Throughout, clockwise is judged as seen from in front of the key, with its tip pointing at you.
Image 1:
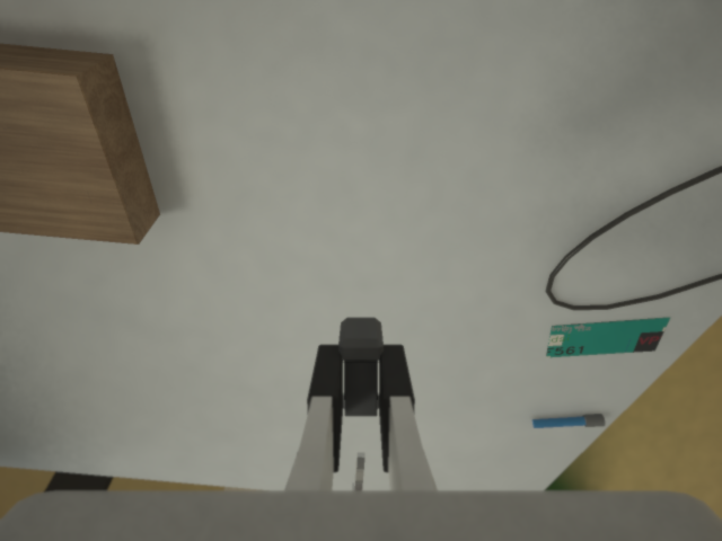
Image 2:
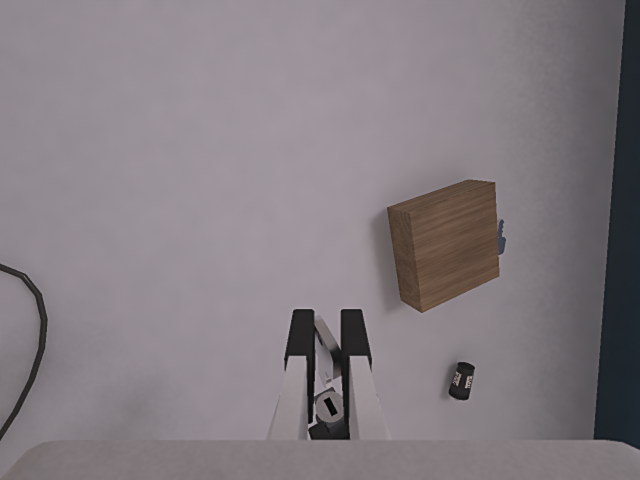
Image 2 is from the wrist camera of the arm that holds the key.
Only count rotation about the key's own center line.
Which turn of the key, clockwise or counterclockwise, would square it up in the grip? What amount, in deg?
counterclockwise, 27 degrees

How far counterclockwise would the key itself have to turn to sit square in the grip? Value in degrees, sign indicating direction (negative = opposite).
27
